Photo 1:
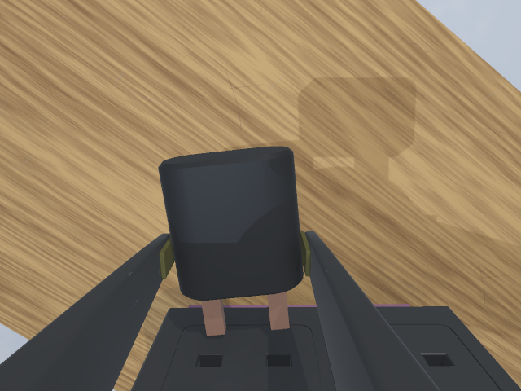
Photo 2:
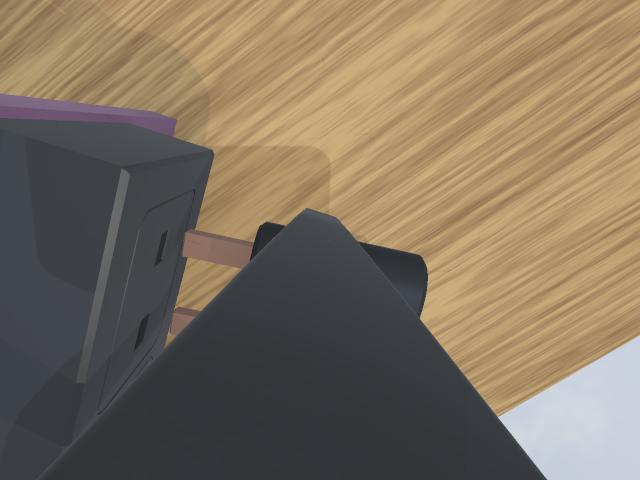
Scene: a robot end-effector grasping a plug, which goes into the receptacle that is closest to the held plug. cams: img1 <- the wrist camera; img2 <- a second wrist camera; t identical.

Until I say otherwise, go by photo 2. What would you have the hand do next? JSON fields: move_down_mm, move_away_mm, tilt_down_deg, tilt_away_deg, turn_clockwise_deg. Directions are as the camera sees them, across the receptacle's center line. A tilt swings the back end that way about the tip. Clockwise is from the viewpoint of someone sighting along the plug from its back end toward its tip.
{"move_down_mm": 3.8, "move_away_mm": -10.5, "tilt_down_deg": 5, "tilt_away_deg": 2, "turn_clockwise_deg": 1}
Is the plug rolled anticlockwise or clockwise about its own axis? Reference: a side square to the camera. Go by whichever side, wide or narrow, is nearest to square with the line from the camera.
anticlockwise
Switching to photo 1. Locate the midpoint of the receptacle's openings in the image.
[244, 359]
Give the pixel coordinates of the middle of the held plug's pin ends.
[248, 329]
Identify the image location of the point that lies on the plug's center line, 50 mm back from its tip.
[230, 189]
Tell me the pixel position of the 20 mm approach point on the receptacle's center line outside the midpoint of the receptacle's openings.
[242, 303]
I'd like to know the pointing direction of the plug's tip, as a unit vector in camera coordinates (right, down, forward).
[0.11, 0.96, 0.25]
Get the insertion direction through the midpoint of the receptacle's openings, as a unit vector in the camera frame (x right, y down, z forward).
[0.02, 0.97, 0.25]
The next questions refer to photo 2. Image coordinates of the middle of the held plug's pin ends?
[178, 281]
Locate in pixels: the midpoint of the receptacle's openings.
[152, 290]
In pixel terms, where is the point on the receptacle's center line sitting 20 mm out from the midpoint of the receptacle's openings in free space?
[234, 314]
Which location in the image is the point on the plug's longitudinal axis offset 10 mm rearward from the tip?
[216, 289]
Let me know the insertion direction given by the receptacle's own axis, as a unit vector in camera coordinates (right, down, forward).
[-0.95, -0.30, -0.08]
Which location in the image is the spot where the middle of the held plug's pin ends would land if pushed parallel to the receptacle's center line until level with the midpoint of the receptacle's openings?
[166, 278]
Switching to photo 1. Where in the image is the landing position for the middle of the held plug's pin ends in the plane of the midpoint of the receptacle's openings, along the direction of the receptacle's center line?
[248, 337]
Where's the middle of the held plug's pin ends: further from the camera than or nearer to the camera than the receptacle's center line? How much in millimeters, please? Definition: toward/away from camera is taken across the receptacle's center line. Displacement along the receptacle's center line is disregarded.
further, 11.0 mm
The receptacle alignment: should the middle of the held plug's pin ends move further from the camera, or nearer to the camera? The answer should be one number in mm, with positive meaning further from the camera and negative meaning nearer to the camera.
-11.0
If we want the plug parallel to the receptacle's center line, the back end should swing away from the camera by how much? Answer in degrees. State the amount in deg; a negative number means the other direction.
0
